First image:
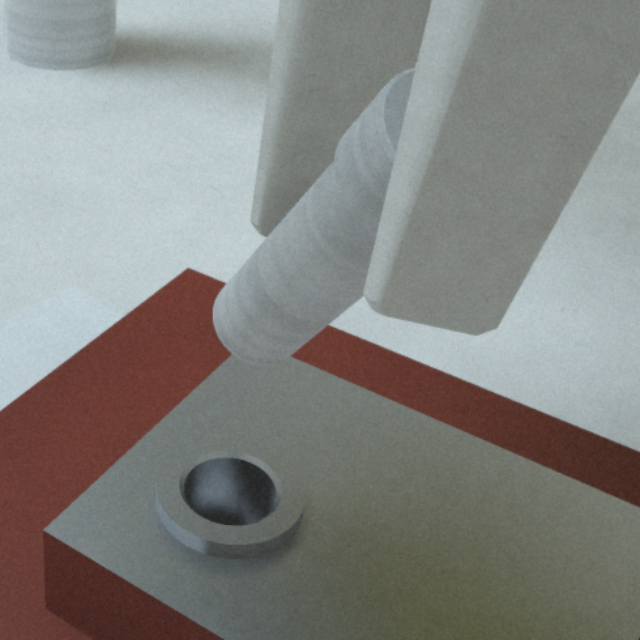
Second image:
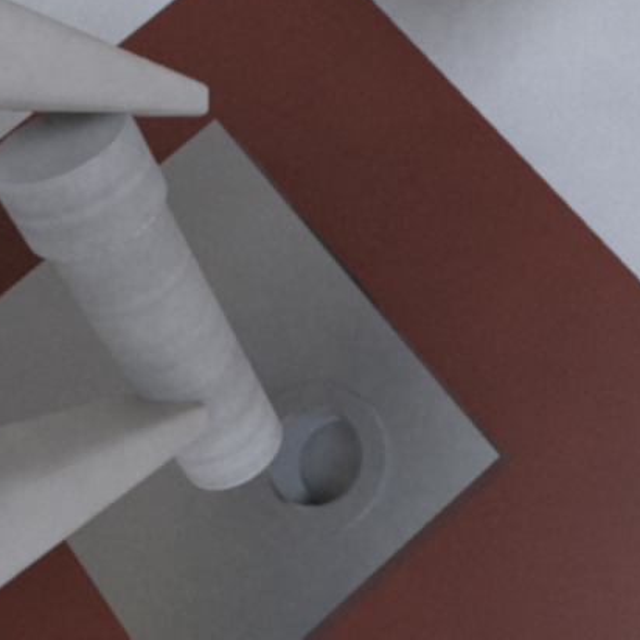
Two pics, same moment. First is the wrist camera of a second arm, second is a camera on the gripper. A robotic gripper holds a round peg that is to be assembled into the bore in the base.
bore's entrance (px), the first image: (230, 486)
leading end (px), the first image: (257, 320)
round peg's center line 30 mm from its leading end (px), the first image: (351, 229)
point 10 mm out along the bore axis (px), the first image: (235, 440)
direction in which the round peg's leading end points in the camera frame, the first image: [-0.29, 0.39, 0.87]
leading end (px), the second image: (233, 446)
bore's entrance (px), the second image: (312, 458)
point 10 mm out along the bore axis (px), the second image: (294, 454)
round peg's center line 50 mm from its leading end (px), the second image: (64, 153)
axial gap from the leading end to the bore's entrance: 33.0 mm
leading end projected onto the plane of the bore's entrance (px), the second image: (305, 459)
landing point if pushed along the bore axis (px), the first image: (237, 484)
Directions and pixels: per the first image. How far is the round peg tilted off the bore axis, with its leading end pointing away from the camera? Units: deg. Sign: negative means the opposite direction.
30
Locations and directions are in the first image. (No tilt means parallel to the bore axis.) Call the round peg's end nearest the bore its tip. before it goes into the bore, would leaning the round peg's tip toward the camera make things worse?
no
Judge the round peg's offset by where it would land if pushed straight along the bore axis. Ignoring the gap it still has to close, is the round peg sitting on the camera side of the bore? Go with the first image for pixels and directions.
No
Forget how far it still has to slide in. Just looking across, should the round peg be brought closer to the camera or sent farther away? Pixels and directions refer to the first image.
closer
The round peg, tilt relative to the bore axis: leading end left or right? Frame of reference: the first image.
left
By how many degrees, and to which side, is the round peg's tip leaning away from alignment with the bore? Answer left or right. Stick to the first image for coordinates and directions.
18 degrees, left
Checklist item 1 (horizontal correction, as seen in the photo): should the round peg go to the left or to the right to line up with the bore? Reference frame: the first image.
Left
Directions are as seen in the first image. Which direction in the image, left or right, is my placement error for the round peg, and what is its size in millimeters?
Right, 1.1 mm
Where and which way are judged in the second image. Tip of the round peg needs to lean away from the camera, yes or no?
Yes
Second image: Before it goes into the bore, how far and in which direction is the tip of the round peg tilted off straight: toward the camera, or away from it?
14° toward the camera
